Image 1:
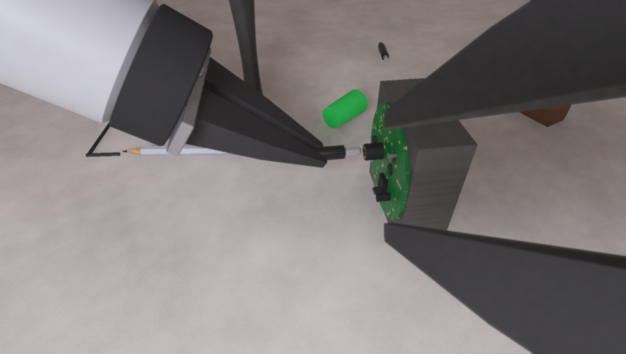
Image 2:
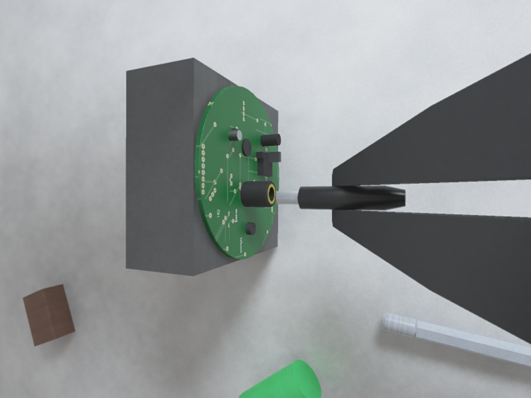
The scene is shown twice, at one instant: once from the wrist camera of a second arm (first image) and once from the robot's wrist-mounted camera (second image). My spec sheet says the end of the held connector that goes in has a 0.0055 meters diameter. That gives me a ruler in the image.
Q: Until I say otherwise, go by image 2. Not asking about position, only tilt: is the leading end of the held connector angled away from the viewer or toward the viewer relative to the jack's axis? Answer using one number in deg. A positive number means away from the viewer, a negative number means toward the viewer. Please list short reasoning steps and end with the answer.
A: Leading end at [276, 197]
30 mm back along its center line: [349, 197]
If it were straight, that would be at [349, 197]
The difference has a component of 0.1 px toward the viewer
At about 0.47 px/mm, that's 0.1 / 0.47 = 0.2 mm
Its tail end leans asin(0.2 / 30) = 0° that way
So: 0
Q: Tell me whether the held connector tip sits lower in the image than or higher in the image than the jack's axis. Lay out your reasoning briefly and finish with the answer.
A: Leading end at [276, 197], jack at [271, 194]
Gap along the axis ≈ 2.4 mm
Pushed straight in, it lands at [271, 197]
Its miss has a component of 3.7 px toward the bottom of the picture
Scale that way ≈ 2.37 px/mm
Offset = 3.7 / 2.37 = 1.6 mm
So: Lower
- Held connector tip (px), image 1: [360, 150]
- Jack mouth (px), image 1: [364, 152]
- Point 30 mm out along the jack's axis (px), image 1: [319, 156]
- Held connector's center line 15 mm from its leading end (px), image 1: [338, 152]
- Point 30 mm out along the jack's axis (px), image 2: [343, 193]
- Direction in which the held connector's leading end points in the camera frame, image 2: [-0.91, 0.00, 0.41]
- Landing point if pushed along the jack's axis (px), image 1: [363, 150]
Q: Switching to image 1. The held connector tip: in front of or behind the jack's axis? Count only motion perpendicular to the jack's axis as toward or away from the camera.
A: Behind
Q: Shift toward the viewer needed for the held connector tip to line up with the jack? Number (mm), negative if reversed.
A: 1.0
